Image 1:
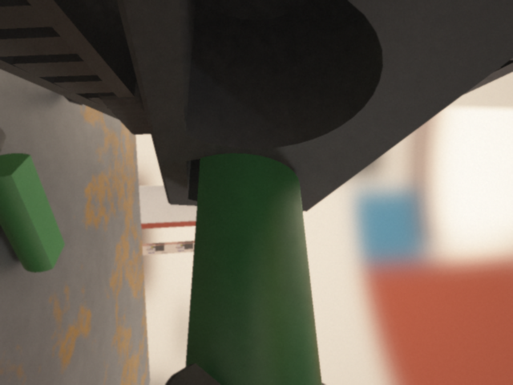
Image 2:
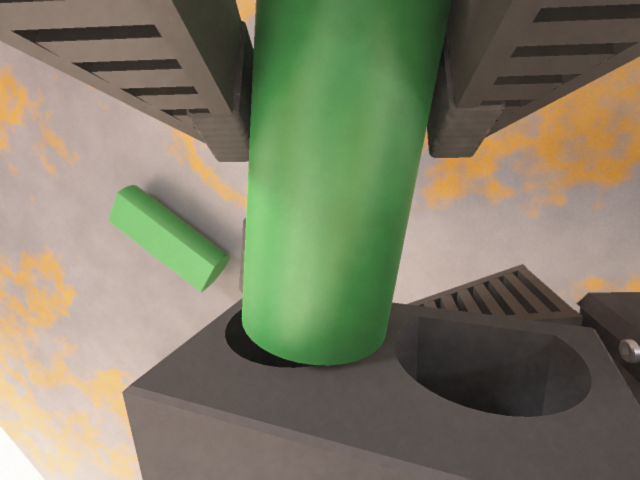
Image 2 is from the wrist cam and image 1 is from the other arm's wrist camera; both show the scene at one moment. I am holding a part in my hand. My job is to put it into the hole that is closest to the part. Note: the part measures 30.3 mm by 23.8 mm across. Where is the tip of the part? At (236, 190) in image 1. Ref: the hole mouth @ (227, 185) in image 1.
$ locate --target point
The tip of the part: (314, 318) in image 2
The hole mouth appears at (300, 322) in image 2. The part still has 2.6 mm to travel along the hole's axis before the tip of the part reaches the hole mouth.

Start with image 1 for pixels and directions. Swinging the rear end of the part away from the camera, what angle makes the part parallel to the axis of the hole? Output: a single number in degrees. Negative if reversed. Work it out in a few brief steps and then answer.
If it were straight, the part would be seen about 70° from end-on
It's seen about 61° from end-on
Its rear end leans 70 - 61 = 9° toward the camera, so its leading end points away from the camera
Answer: 9
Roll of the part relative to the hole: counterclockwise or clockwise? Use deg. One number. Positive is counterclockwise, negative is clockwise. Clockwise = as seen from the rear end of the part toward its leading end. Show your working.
Across its leading end, its midline runs from (185, 187) to (284, 193)
Matched to the hole, that would run from (185, 186) to (283, 193)
So it's rolled about 1° counterclockwise
Answer: 1
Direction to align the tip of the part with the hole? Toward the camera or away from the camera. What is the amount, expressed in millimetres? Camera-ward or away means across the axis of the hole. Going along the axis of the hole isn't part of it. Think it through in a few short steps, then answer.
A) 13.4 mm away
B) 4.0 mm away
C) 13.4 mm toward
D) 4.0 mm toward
Image 1: leading end at (236, 190), hole at (227, 185)
Image 2: leading end at (314, 318), hole at (300, 322)
Let g be the gap along the axis, d the offset away from image 1's camera, and s the offset to the right in image 1
s ≈ 2.3 mm
In image 1 it looks 1.0 mm out along the axis: 0.94 g + 0.35 d - 0.01 s = 1.0
In image 2 it looks 3.0 mm across the axis (right is positive): -0.94 d - 0.33 s = 3.0
Solving: g = 2.6 mm, d = -4.0 mm
Answer: B
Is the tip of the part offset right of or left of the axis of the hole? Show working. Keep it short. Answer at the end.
Leading end at (236, 190), hole at (227, 185)
Gap along the axis ≈ 2.6 mm
Pushed straight in, it lands at (236, 180)
Its miss has a component of 9.2 px right
Scale that way ≈ 4.03 px/mm
Offset = 9.2 / 4.03 = 2.3 mm
Answer: right
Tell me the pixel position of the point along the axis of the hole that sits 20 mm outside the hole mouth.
(224, 266)
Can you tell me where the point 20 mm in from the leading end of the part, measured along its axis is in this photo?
(236, 274)
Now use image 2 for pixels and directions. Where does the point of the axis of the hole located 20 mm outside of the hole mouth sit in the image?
(295, 235)
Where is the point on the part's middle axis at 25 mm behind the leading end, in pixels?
(328, 203)
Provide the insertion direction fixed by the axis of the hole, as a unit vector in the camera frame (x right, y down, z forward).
[0.04, 0.96, 0.29]
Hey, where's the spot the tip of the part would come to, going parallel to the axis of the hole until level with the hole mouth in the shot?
(315, 328)
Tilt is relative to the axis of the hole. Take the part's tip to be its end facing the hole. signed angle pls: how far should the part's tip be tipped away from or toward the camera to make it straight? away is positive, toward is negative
-3°
